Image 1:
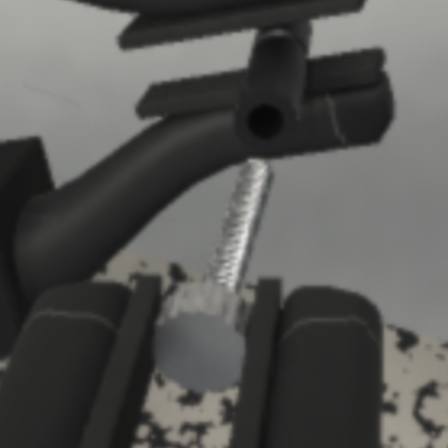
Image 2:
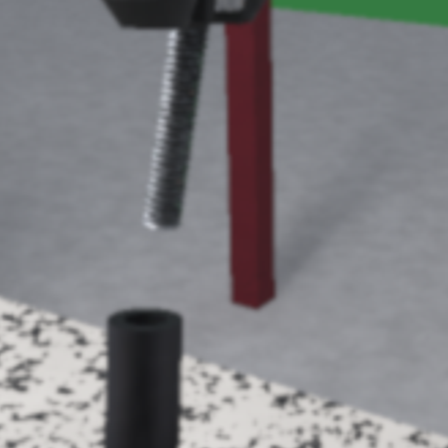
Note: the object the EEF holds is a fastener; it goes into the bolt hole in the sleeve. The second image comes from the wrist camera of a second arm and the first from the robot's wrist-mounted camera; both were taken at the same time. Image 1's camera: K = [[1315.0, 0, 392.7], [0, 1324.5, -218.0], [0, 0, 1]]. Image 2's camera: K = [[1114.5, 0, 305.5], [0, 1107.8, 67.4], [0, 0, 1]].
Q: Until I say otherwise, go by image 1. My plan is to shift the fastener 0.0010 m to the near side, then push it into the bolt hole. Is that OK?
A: No. Tilt the fastener's rear end 4 degrees right and 9 degrees to the near side, pivoting on its leading end. Then make that move, and push it straight in.
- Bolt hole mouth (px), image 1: (265, 121)
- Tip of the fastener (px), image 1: (257, 173)
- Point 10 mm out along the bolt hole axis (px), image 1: (254, 174)
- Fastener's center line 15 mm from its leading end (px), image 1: (218, 295)
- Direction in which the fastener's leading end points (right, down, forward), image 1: [0.10, -0.32, 0.94]
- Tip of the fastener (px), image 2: (161, 224)
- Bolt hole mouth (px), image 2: (145, 319)
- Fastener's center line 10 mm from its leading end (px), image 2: (179, 100)
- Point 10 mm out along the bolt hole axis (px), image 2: (149, 192)
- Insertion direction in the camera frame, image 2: [-0.04, 1.00, 0.08]
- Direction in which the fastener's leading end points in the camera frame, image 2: [-0.16, 0.97, 0.21]
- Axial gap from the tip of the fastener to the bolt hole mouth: 0.0076 m
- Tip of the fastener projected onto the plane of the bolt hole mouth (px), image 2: (158, 320)
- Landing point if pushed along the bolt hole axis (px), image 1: (265, 133)
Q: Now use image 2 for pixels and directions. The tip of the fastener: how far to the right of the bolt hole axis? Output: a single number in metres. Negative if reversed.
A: 0.0010
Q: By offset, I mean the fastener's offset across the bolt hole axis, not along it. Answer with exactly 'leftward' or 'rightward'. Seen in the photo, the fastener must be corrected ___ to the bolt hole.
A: leftward
